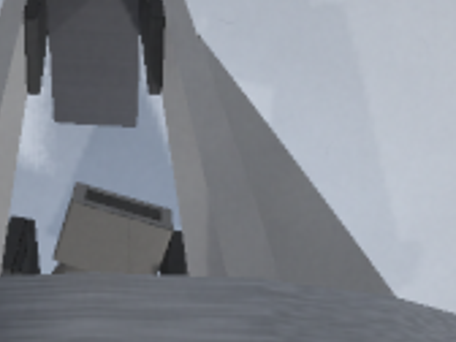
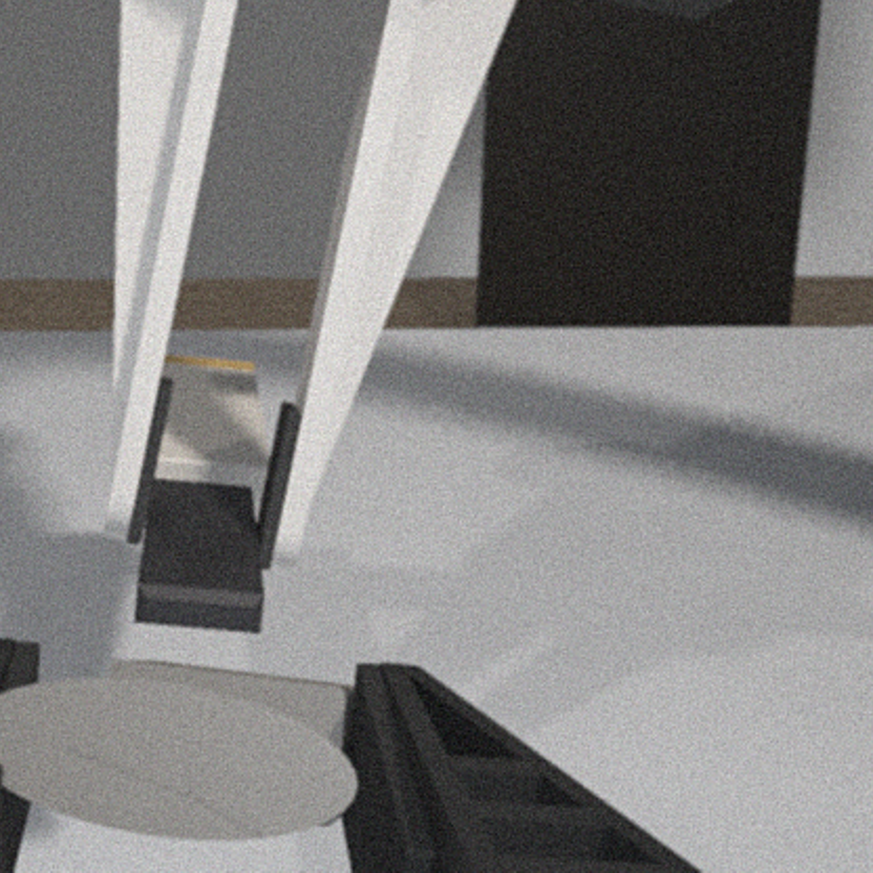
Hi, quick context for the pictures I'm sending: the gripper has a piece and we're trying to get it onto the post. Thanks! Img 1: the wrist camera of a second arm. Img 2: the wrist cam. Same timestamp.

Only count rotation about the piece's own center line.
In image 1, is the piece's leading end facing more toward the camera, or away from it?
Toward
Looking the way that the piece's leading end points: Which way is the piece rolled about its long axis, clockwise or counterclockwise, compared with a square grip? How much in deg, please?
Clockwise, 3.2 deg
